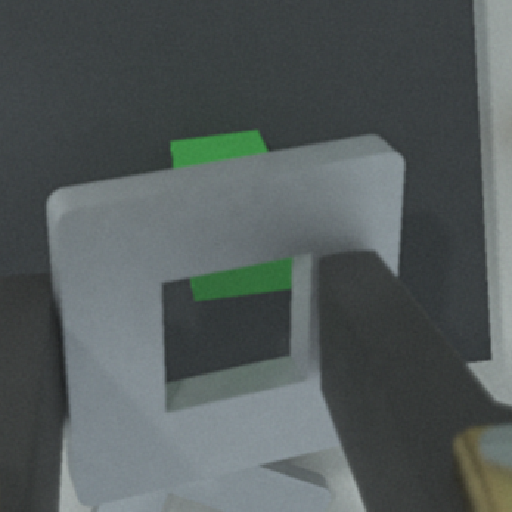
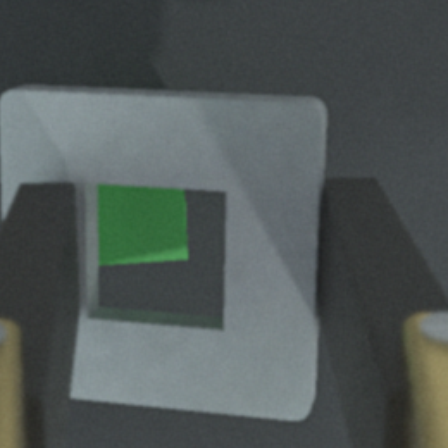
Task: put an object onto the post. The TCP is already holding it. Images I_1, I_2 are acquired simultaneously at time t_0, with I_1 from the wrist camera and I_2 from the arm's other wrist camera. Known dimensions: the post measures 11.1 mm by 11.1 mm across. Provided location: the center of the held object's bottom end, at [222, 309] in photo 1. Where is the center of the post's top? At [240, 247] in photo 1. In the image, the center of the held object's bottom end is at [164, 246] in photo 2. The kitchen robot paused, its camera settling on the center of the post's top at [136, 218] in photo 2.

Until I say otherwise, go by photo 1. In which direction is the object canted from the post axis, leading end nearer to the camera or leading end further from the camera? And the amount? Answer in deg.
Nearer, 12°
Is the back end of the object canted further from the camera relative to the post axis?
Yes
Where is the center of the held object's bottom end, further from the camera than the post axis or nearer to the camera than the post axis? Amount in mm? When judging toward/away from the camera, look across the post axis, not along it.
Further, 0.9 mm
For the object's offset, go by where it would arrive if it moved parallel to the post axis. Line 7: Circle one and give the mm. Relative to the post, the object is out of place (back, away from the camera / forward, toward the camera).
Back, away from the camera, 0.9 mm
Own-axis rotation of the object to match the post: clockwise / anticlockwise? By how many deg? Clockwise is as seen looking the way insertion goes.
Anticlockwise, 3°
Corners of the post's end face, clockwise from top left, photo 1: [183, 205], [286, 192], [296, 287], [194, 300]
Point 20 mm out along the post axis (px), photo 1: [267, 335]
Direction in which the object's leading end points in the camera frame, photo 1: [-0.28, -0.36, 0.89]
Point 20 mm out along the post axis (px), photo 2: [133, 298]
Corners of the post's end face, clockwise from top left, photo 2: [82, 176], [181, 169], [187, 258], [92, 265]
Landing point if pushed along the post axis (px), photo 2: [164, 205]
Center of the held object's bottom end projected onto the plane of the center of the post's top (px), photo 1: [211, 263]
